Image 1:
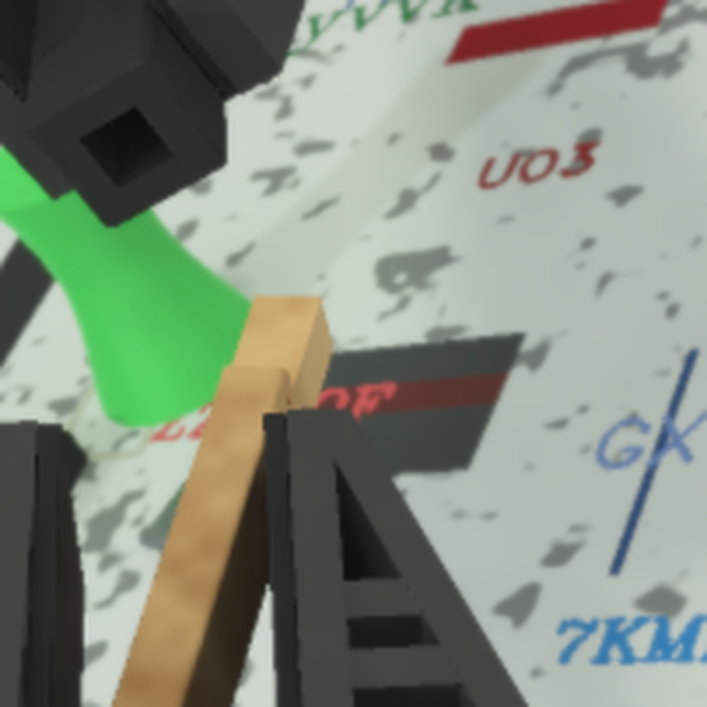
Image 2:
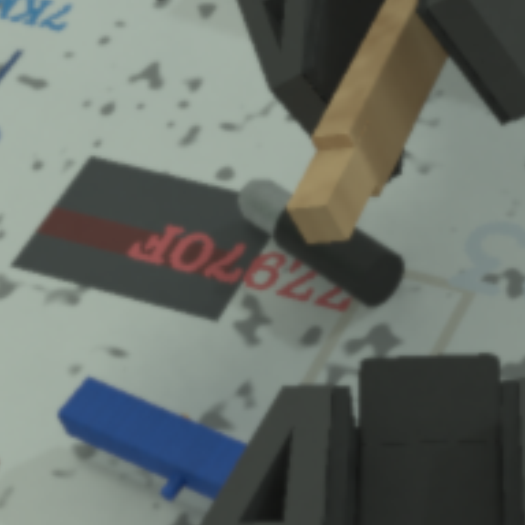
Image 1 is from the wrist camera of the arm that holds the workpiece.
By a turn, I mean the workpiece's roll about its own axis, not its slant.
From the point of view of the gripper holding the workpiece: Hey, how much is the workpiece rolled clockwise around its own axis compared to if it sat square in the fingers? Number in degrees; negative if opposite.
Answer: -10

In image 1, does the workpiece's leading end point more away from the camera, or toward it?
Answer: away
